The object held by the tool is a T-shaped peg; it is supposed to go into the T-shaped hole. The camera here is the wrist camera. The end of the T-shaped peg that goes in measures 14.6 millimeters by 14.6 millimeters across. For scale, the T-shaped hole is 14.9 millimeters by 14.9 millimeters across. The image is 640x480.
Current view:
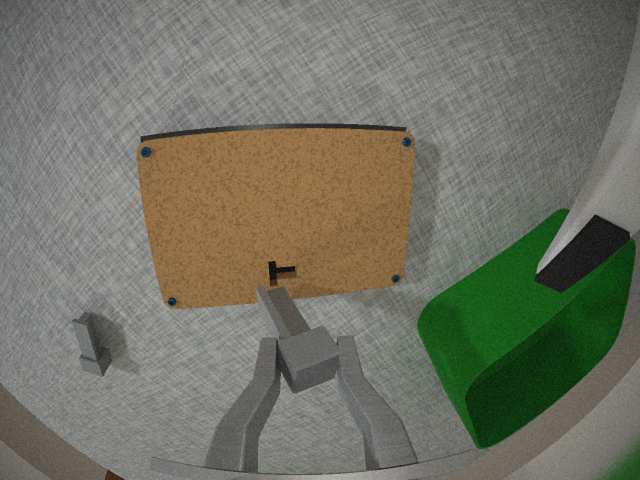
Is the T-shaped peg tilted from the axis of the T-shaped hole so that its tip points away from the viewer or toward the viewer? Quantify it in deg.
15° toward
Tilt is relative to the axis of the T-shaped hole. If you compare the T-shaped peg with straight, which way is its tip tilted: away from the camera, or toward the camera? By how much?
Toward the camera, 15 degrees
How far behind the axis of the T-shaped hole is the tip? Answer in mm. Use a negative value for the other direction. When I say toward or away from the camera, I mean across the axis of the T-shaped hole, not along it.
6.5
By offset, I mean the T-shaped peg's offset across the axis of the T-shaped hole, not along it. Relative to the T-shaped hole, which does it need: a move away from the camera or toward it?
toward
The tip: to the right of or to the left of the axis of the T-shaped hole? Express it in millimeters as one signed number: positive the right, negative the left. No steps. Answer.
-8.7
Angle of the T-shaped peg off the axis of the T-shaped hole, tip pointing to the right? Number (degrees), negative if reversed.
-13
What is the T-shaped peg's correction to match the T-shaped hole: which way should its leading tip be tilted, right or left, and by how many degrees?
Right, 13 degrees
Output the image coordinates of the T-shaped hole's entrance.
[283, 273]
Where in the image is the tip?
[270, 294]
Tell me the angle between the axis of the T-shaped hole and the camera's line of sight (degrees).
28
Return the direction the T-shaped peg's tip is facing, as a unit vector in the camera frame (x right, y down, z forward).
[-0.47, -0.51, 0.72]
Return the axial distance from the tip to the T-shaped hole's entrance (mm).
8.3
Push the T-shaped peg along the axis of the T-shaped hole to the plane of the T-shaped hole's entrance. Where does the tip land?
[269, 286]
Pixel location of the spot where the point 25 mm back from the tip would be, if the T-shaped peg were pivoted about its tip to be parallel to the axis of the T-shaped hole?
[275, 323]
